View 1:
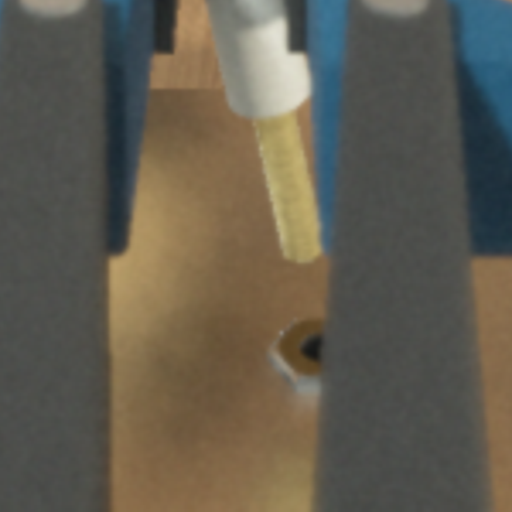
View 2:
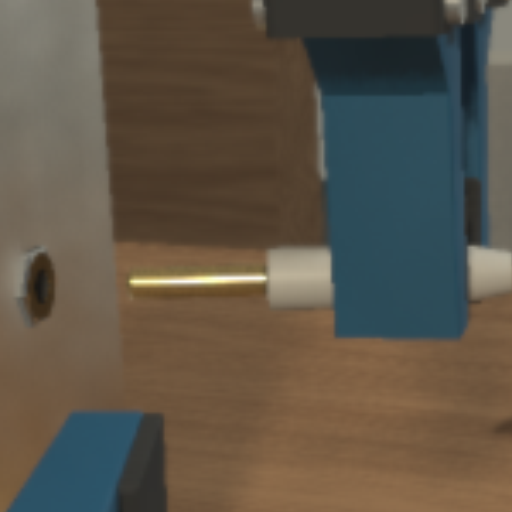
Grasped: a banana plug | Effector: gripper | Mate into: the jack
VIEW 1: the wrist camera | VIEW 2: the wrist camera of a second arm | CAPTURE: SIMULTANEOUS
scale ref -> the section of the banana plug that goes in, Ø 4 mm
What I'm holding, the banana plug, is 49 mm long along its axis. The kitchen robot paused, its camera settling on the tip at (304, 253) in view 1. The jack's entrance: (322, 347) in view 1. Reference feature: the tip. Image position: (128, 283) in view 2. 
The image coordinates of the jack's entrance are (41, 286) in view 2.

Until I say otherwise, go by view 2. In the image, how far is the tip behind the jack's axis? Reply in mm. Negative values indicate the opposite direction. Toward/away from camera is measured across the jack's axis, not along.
1.8

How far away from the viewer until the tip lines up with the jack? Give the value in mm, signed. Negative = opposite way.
-1.8

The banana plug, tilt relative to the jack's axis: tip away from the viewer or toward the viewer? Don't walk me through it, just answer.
toward

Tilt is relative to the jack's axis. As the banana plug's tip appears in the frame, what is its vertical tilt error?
Tip tilted down

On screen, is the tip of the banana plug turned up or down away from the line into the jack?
down

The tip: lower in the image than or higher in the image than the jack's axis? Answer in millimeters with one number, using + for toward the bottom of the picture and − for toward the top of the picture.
-0.5
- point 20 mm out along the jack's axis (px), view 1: (324, 174)
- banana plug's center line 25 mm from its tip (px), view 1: (254, 29)
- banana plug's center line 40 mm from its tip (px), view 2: (443, 274)
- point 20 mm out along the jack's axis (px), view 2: (191, 288)
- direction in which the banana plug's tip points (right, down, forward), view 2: [-1.00, 0.03, 0.01]
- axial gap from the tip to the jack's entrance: 11.1 mm
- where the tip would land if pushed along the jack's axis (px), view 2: (47, 282)
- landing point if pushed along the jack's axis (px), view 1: (303, 347)

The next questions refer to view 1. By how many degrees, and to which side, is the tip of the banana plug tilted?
11° to the right

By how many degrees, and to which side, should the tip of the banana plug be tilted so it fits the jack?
11° to the left
